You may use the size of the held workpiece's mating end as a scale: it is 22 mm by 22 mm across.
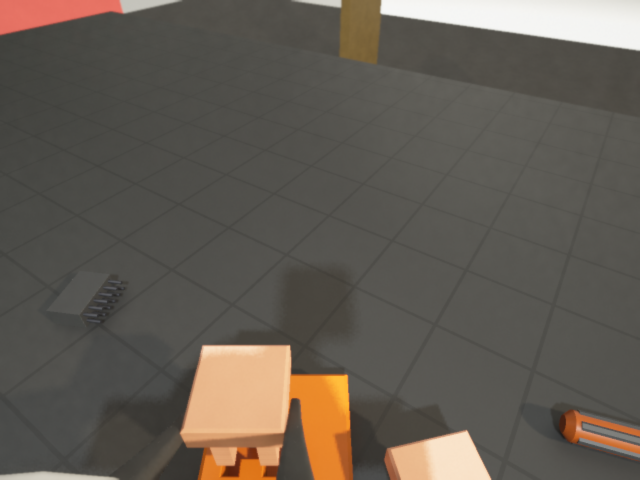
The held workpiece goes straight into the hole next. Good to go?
Yes. It's lined up and straight, so slide it straight in.
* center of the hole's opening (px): [253, 445]
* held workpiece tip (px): [251, 435]
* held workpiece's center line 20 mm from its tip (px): [245, 409]
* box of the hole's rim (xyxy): [220, 417, 283, 476]
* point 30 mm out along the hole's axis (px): [244, 407]
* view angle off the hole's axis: 25 deg
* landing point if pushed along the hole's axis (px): [253, 445]
